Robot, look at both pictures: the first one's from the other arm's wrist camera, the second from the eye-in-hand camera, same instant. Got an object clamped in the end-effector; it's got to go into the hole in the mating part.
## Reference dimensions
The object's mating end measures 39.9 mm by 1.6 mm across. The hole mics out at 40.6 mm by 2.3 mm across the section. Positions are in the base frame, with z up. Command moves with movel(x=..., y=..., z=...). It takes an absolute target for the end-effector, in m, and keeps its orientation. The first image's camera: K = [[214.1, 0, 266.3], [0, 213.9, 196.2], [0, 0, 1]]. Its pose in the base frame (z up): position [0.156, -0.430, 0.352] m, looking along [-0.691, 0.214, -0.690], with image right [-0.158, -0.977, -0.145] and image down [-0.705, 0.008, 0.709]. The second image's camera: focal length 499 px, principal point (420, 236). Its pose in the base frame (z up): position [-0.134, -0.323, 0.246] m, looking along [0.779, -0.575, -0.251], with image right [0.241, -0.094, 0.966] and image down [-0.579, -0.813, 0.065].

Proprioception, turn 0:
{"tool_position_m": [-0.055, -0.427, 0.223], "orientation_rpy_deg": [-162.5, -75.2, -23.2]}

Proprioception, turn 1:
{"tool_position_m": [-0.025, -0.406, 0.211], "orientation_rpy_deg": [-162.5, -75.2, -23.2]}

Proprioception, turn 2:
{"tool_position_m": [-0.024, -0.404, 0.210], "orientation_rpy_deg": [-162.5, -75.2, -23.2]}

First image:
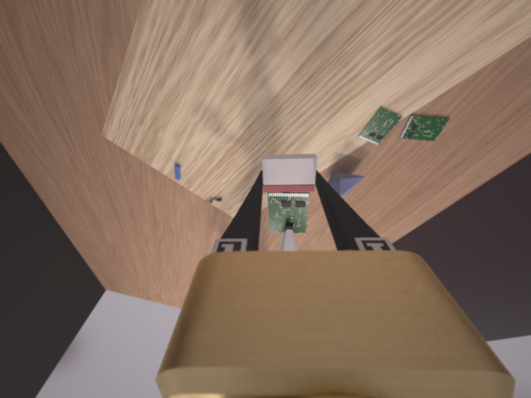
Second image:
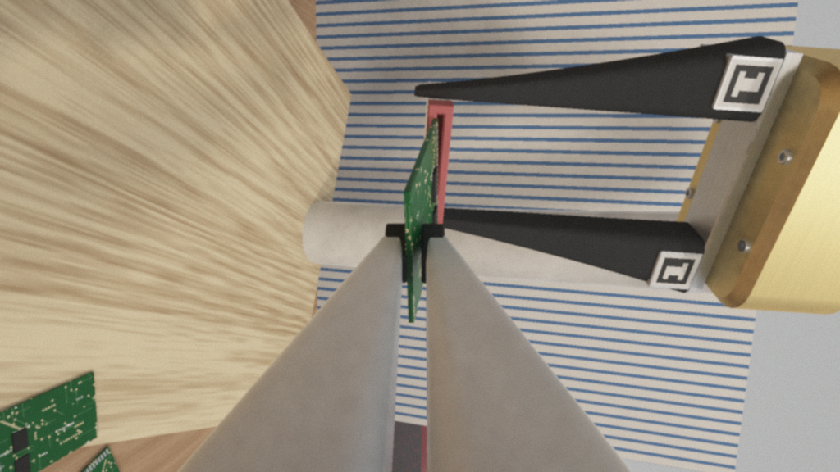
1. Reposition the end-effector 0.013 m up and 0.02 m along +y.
movel(x=-0.024, y=-0.384, z=0.223)

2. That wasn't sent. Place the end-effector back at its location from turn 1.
movel(x=-0.025, y=-0.406, z=0.211)
